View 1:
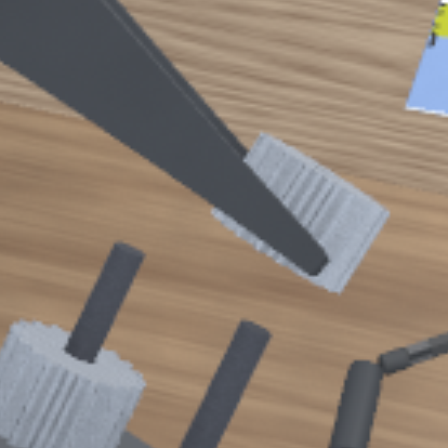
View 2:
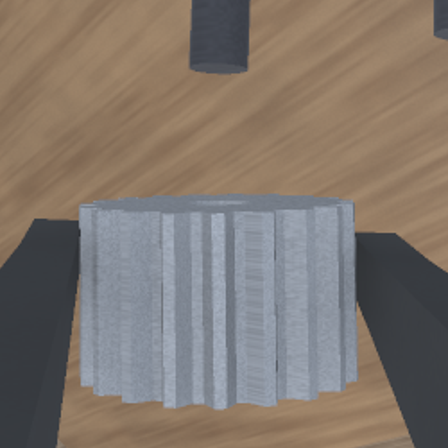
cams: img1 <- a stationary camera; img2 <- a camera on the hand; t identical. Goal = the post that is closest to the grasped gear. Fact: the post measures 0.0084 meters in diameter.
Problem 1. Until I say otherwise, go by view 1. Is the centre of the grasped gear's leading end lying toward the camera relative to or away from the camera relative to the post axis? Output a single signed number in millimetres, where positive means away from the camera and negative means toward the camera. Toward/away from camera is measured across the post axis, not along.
-1
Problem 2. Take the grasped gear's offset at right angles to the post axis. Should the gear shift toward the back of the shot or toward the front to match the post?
Toward the back
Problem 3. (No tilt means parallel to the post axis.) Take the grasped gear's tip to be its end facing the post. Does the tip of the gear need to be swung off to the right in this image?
Yes.
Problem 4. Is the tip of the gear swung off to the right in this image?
No.
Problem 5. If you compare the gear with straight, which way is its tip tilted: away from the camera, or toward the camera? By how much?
Toward the camera, 5 degrees
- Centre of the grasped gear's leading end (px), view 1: (275, 252)
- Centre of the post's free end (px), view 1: (256, 327)
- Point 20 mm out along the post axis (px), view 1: (291, 255)
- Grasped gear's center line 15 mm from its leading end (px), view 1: (308, 200)
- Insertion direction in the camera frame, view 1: [-0.44, 0.89, 0.10]
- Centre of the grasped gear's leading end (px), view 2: (216, 202)
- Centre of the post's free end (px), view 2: (218, 68)
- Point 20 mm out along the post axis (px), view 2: (213, 210)
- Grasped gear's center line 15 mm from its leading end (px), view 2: (218, 314)
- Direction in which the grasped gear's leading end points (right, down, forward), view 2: [-0.01, -1.00, 0.06]
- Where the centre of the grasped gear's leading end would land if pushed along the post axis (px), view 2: (221, 64)
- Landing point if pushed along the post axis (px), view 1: (242, 321)
